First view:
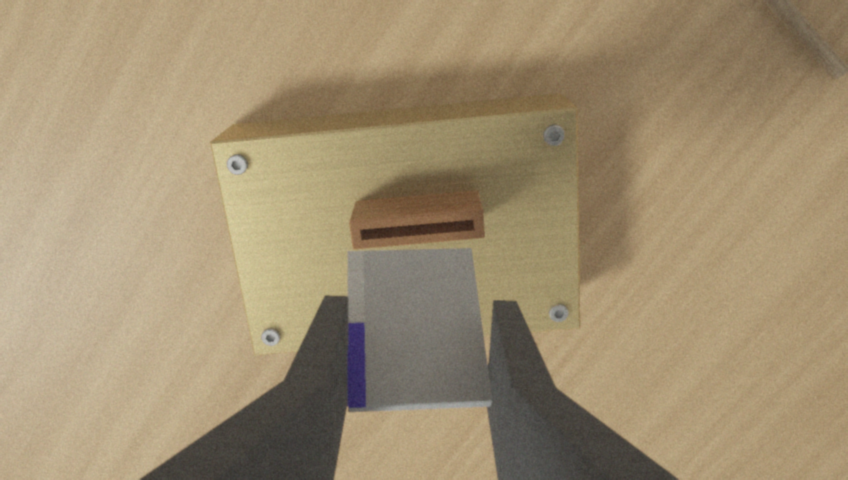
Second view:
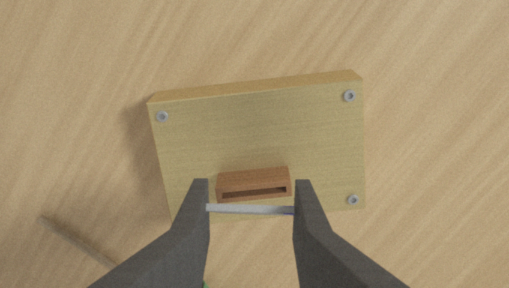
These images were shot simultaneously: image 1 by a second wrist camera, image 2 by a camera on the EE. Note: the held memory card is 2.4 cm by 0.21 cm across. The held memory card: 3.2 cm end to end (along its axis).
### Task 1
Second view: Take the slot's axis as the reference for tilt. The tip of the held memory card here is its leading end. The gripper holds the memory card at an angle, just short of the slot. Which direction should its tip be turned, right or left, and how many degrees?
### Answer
Left, 4 degrees

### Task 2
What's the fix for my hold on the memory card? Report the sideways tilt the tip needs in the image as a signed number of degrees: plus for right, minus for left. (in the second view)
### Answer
-4°

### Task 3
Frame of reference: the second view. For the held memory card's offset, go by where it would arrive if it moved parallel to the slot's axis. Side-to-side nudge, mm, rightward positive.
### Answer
-1.4 mm

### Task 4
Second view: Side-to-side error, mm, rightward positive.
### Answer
1.4 mm

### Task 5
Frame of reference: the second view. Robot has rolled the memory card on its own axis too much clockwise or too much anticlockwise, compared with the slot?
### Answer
clockwise

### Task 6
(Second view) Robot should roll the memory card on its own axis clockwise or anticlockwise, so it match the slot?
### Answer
anticlockwise

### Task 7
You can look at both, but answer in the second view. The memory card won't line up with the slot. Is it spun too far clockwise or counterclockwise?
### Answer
It's spun 7° too far clockwise.

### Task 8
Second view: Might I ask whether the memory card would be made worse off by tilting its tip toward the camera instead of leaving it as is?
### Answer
No

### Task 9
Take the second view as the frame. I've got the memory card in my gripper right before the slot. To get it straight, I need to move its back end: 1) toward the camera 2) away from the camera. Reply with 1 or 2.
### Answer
2
